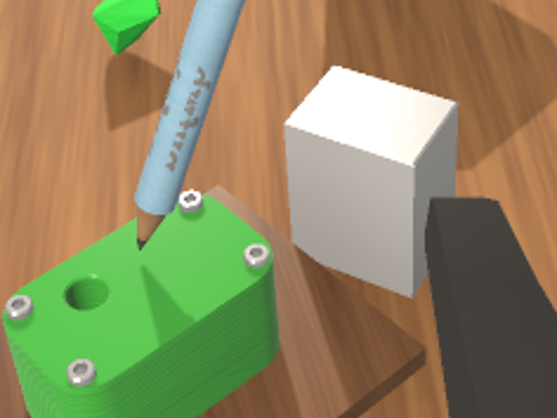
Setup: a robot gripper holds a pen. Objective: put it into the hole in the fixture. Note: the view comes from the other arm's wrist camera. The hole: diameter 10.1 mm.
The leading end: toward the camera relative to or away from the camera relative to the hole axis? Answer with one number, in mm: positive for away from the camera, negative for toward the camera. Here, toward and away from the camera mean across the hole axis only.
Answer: 8.1
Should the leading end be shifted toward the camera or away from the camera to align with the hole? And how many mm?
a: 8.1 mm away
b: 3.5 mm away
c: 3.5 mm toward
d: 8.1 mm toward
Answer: d
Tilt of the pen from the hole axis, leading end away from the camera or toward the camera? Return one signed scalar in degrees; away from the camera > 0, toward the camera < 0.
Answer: -4
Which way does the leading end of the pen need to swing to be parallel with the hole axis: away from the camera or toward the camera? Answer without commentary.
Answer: away
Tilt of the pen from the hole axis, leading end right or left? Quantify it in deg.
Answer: left, 22 degrees
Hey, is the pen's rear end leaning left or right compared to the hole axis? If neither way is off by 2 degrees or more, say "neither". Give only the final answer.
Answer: right
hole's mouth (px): (87, 292)
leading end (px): (139, 248)
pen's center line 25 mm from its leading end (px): (167, 163)
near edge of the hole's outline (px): (89, 308)
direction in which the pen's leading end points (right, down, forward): [-0.30, 0.84, 0.45]
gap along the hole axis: 2.1 mm
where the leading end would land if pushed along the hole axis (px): (140, 254)
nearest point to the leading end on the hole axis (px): (85, 286)
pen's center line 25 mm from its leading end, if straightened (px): (125, 169)
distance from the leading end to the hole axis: 15.9 mm
